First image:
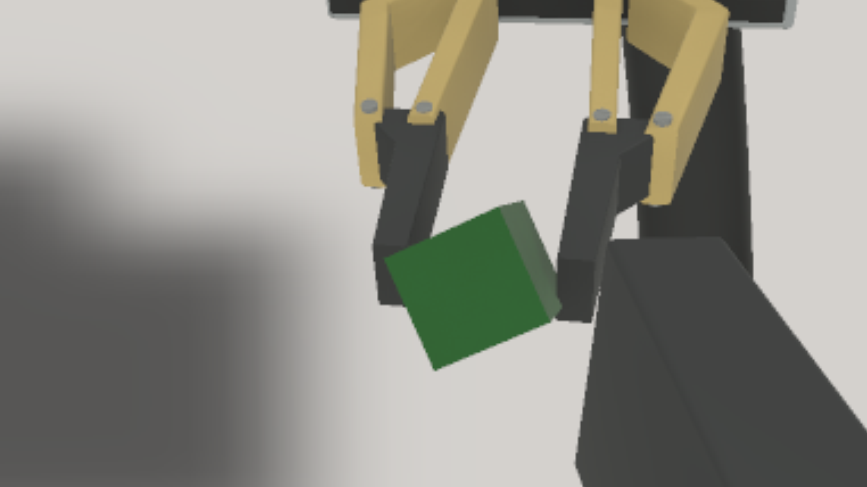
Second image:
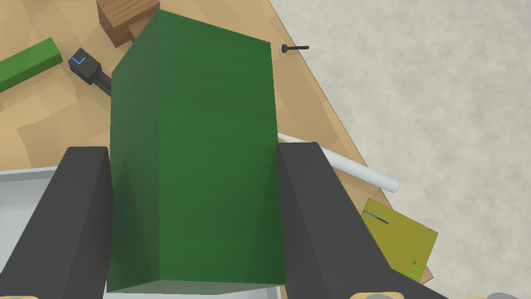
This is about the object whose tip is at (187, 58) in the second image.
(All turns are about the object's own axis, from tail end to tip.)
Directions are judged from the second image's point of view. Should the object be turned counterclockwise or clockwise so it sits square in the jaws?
Counterclockwise
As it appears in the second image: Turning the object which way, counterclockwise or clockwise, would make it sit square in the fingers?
Counterclockwise
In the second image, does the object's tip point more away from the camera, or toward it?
Away
